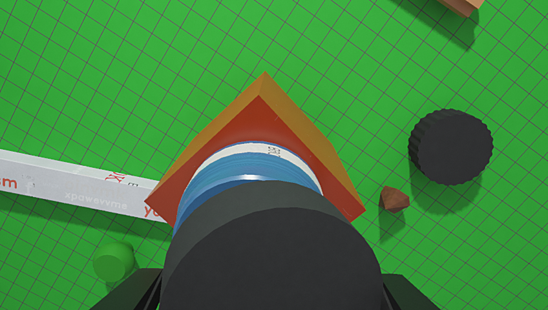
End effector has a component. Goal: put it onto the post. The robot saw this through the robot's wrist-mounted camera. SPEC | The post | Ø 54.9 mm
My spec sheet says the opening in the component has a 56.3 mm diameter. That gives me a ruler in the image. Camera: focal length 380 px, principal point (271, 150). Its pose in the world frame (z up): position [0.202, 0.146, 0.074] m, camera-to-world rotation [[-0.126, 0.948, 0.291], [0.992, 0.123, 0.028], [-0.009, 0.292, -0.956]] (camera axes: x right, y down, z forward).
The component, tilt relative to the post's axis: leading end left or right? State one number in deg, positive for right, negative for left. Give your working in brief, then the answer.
Leading end at (263, 271)
10 mm back along its center line: (269, 290)
If it were straight, that would be at (262, 292)
The difference has a component of 7.5 px right
At about 3.5 px/mm, that's 7.5 / 3.5 = 2.1 mm
Its tail end leans asin(2.1 / 10) = 12° that way, so its leading end points left
Answer: -12
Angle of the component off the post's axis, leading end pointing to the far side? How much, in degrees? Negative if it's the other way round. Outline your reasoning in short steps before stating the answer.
Leading end at (263, 271)
10 mm back along its center line: (269, 290)
If it were straight, that would be at (262, 292)
The difference has a component of 1.3 px to the near side
At about 2.97 px/mm, that's 1.3 / 2.97 = 0.4 mm
Its tail end leans asin(0.4 / 10) = 2° that way, so its leading end points to the far side
Answer: 2
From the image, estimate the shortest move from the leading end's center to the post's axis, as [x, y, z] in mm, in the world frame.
[2.0, -4.9, 0.0]
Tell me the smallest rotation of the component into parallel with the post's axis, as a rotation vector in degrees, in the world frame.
[12, 3, 0]
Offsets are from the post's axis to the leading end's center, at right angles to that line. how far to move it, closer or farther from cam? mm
farther, 1.8 mm
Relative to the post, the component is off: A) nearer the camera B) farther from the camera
A
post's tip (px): (249, 249)
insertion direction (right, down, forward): [0.01, -0.29, 0.96]
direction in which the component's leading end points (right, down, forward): [-0.21, -0.26, 0.94]
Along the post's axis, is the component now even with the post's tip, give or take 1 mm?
no
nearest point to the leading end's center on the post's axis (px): (246, 274)
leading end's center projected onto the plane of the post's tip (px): (264, 246)
